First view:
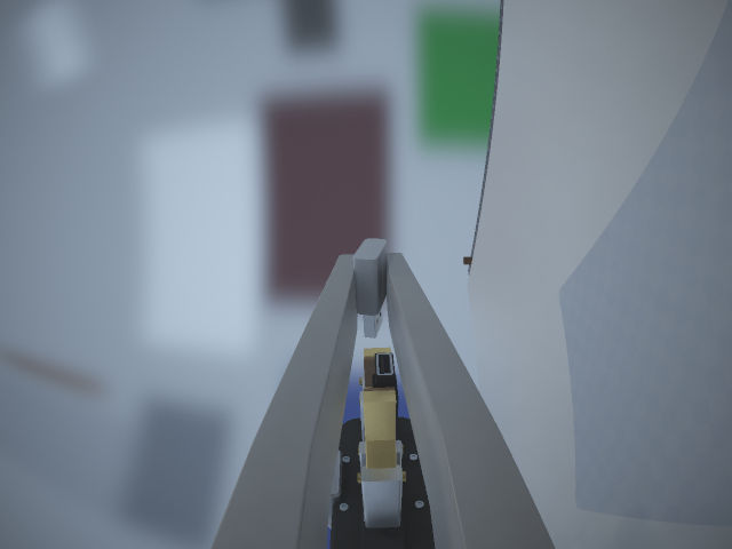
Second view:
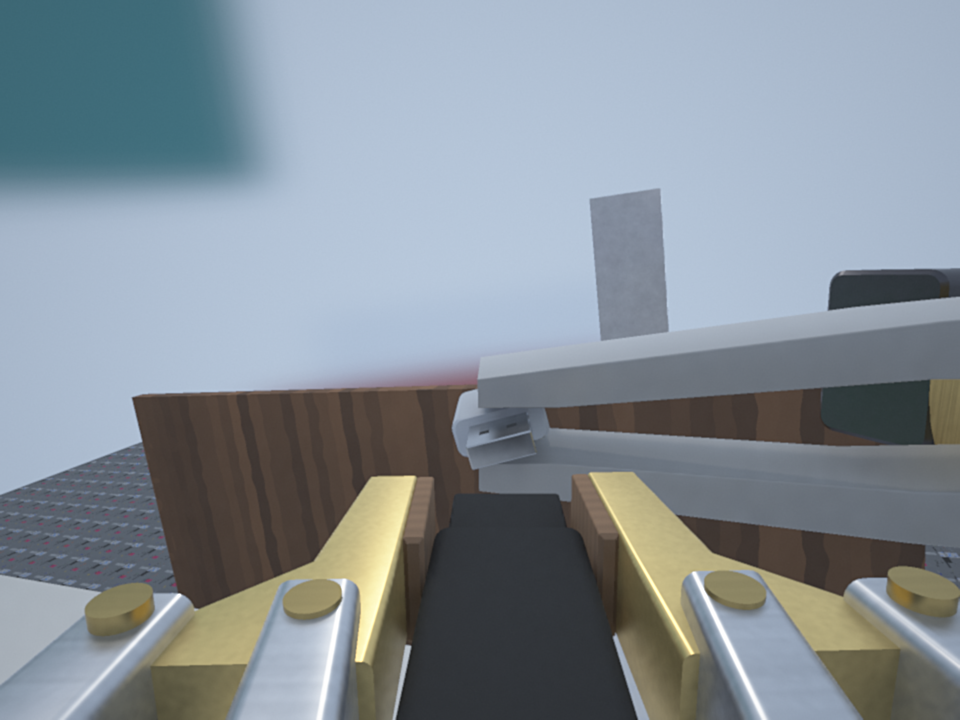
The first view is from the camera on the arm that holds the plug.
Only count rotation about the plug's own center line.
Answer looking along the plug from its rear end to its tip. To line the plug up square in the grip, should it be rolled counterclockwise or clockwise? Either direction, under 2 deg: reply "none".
Counterclockwise
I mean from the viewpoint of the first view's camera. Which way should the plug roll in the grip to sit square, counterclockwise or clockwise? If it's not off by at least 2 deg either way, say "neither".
Counterclockwise
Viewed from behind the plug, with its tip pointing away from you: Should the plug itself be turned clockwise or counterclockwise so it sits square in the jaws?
Counterclockwise
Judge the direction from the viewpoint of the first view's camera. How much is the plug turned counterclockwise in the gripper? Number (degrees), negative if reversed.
-15
